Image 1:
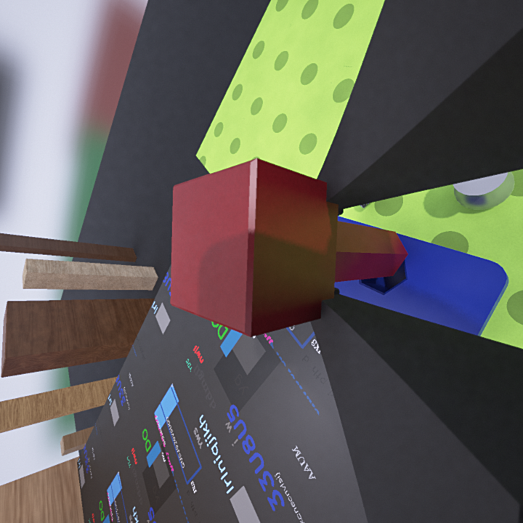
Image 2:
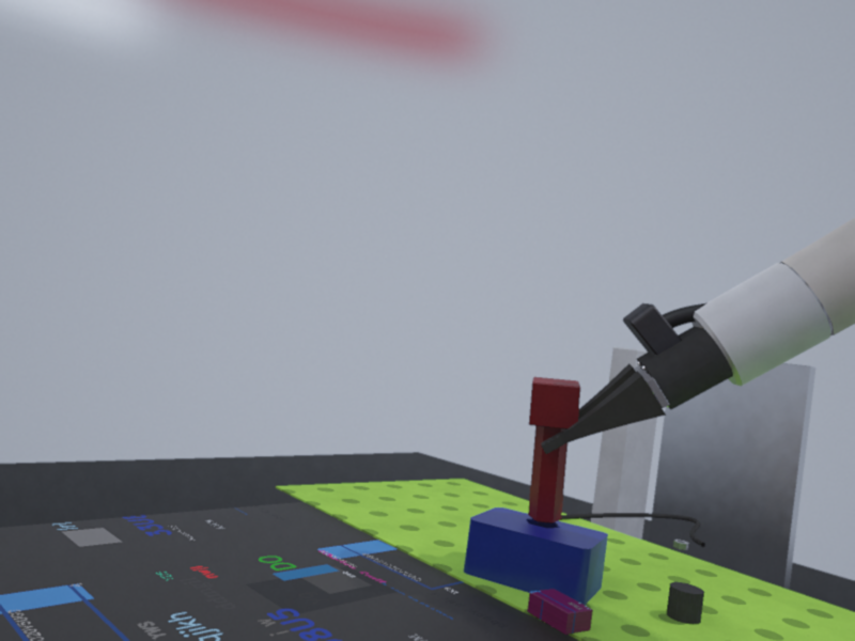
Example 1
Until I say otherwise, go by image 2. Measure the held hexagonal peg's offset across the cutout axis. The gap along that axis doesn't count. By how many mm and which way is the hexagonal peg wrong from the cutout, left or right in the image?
0.8 mm right

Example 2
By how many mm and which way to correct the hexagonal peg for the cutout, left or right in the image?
0.8 mm left

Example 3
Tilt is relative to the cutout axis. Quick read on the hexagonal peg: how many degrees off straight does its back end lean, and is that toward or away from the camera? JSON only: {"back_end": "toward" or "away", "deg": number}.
{"back_end": "toward", "deg": 5.4}

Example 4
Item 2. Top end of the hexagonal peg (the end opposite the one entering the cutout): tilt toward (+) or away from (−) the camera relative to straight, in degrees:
5.4°

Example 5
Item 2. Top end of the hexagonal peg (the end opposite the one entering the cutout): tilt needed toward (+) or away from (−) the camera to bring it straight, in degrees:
-5.4°

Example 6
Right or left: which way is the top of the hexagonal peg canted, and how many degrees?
Left, 2.4 degrees

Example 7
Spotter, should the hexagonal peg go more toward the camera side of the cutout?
Yes

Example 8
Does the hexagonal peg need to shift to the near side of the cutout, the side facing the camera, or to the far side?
near

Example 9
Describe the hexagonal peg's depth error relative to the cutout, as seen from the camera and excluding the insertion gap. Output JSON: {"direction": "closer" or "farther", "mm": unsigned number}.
{"direction": "farther", "mm": 8.4}
